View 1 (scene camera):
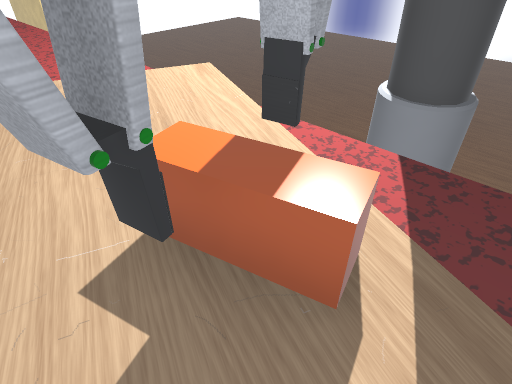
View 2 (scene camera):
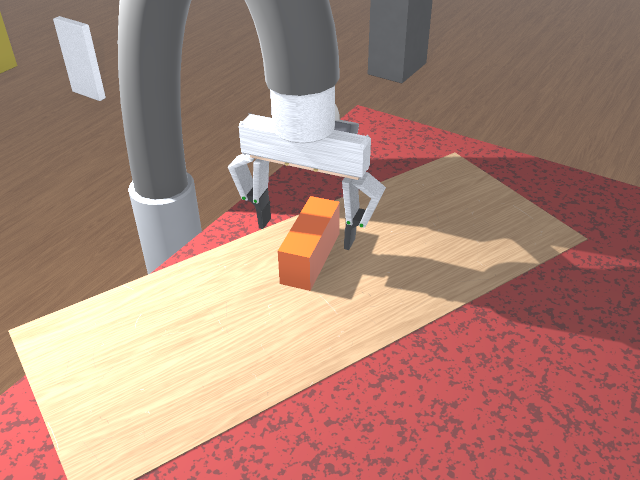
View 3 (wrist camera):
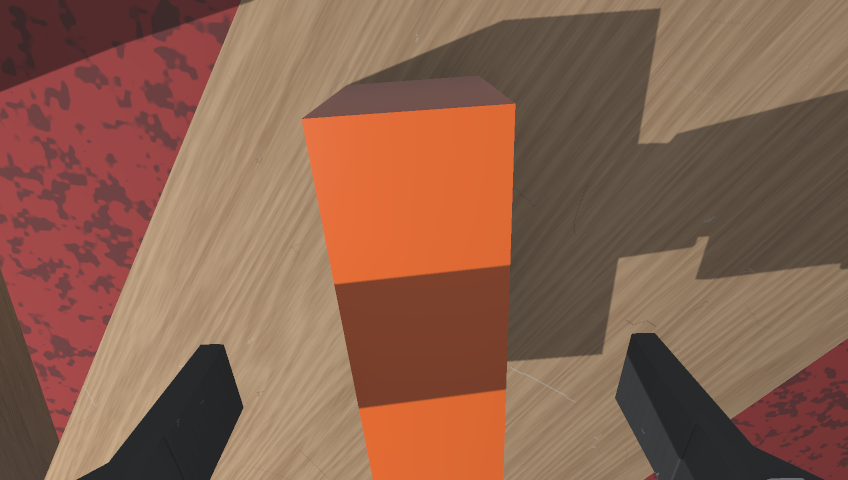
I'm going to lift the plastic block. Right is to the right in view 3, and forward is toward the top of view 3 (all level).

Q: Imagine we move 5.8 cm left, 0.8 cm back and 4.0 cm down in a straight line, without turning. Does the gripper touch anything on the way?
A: Yes
